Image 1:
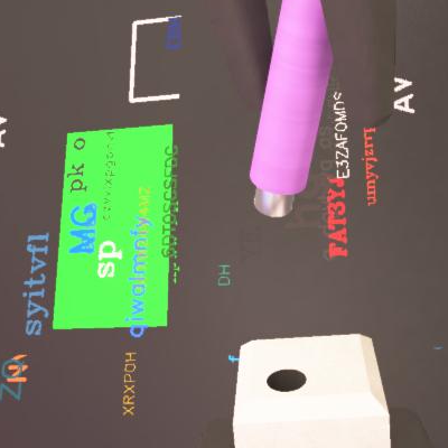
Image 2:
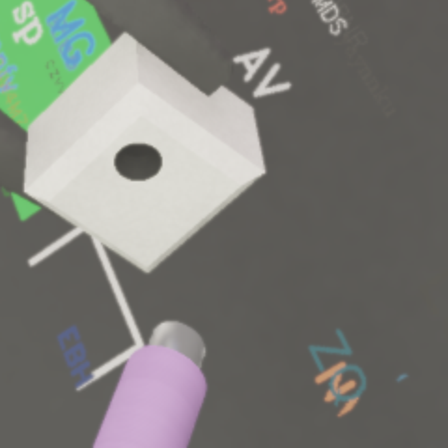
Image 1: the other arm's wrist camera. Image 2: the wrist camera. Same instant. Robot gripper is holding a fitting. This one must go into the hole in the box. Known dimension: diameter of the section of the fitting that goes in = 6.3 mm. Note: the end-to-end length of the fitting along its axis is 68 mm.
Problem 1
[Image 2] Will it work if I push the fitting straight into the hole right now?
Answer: No. Swing the fitting's tail end 20° right, pivoting on its tip. Move the fitting 3.5 mm left and 2.9 mm toward the camera. Then push it straight in.

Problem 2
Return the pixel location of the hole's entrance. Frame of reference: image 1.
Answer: (286, 380)

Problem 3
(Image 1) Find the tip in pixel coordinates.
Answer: (272, 206)

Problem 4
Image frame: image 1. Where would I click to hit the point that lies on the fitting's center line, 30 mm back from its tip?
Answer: (306, 35)

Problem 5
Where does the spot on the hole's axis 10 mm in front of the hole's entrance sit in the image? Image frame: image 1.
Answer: (282, 324)

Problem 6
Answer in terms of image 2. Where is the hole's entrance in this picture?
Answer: (138, 162)

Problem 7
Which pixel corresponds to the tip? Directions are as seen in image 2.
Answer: (179, 341)

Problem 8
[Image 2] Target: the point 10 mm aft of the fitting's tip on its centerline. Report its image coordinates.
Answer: (154, 410)

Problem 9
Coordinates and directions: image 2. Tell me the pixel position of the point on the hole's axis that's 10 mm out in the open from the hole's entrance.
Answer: (141, 212)

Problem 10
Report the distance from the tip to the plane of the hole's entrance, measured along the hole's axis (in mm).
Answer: 28.7 mm

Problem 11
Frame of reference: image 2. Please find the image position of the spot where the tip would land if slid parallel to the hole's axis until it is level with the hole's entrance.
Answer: (165, 177)

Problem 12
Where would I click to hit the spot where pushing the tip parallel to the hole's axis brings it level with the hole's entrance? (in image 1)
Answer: (283, 365)

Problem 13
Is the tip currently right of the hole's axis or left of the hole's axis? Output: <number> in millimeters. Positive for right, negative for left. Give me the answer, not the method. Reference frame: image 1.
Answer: -0.3
